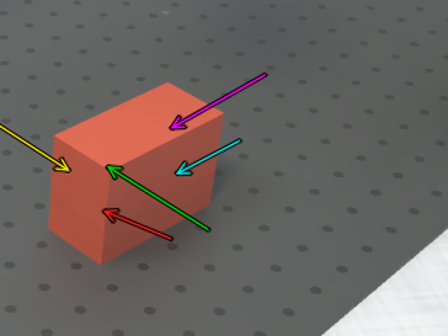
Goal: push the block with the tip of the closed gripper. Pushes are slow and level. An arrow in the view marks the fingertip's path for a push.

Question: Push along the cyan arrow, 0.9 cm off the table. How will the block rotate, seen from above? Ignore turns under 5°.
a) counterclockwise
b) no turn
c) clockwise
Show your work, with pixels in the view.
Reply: The push goes from [239, 140] to [177, 173].
In the view, it goes mostly left.
The center of mass is at [135, 171]. Projected to the push's height, it's at [132, 196].
The push's line passes through the center of mass.
Pushing left, through the center of mass, slides it with almost no turn.
Answer: b
